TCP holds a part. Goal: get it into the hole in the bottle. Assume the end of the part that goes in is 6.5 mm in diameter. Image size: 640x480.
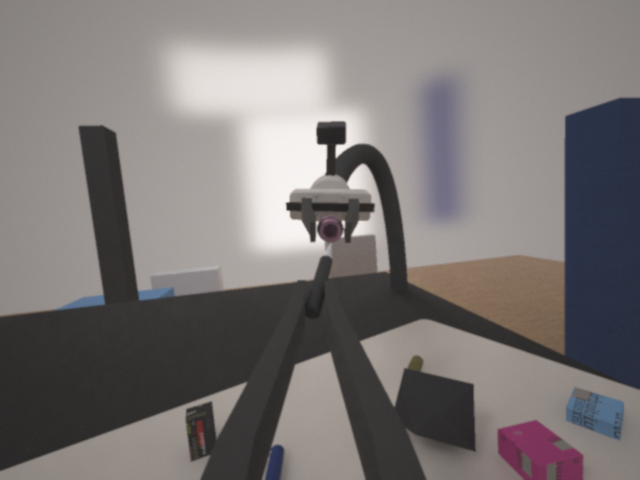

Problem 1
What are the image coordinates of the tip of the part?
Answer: (330, 244)
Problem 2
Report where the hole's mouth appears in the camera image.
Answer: (330, 231)
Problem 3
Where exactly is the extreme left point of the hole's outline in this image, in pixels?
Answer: (322, 231)
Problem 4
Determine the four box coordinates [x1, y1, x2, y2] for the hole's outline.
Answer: [323, 223, 338, 238]
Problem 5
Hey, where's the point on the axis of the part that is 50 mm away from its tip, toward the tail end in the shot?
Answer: (319, 283)
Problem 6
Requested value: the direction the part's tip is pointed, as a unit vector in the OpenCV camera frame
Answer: [0.16, -0.44, 0.89]
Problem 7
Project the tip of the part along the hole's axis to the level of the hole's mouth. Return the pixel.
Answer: (330, 240)
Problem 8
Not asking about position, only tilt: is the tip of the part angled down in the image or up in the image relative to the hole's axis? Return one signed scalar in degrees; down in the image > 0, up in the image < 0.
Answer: -21
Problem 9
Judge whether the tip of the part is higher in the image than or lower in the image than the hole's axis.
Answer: Lower
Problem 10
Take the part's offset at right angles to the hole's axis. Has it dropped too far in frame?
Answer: Yes
